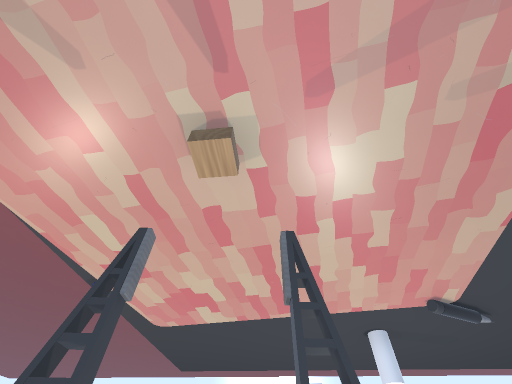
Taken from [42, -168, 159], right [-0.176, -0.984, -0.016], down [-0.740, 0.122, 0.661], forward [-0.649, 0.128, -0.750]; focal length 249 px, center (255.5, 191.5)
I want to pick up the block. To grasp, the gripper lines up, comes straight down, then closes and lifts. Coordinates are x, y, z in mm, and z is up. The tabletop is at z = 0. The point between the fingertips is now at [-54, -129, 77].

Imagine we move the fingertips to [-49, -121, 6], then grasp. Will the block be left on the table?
No

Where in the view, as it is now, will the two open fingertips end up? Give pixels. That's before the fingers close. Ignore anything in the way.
[173, 152] and [263, 154]

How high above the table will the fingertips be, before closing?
6 mm
